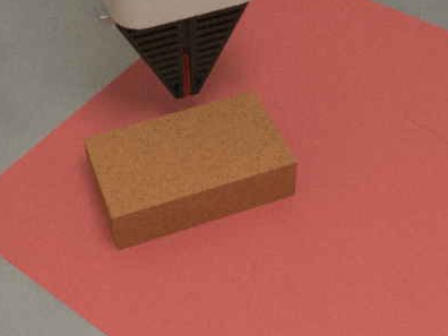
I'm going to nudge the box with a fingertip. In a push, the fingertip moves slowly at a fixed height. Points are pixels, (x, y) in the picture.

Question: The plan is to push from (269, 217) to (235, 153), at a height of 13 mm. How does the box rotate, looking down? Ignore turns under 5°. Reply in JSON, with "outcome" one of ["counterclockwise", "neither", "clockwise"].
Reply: {"outcome": "counterclockwise"}
